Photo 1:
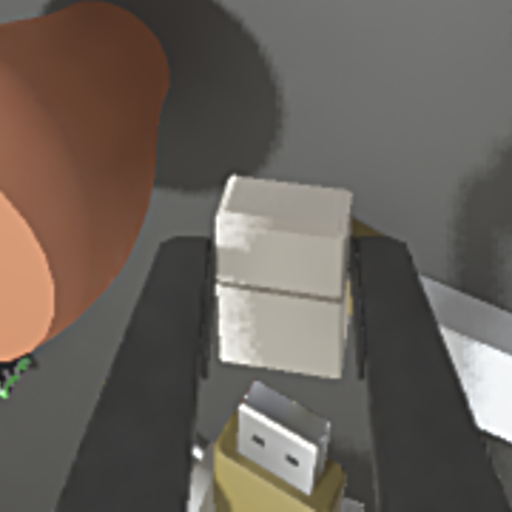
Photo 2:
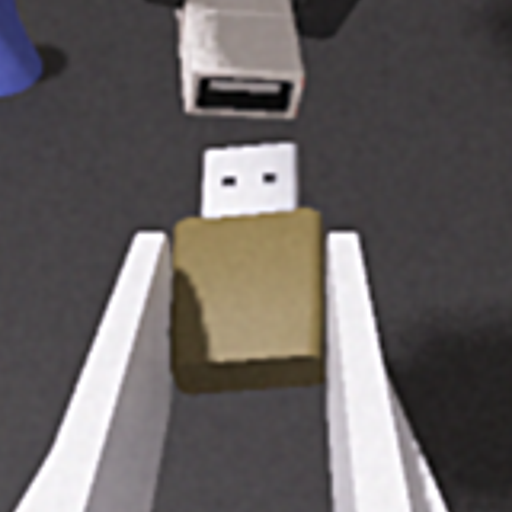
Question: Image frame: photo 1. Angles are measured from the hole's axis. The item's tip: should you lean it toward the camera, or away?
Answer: away
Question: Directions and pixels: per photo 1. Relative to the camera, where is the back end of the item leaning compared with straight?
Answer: Away from the camera
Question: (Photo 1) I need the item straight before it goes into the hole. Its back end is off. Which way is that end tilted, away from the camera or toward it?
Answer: Away from the camera.
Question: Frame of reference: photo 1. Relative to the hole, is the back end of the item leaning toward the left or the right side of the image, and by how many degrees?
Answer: Toward the left side, 3.2 degrees
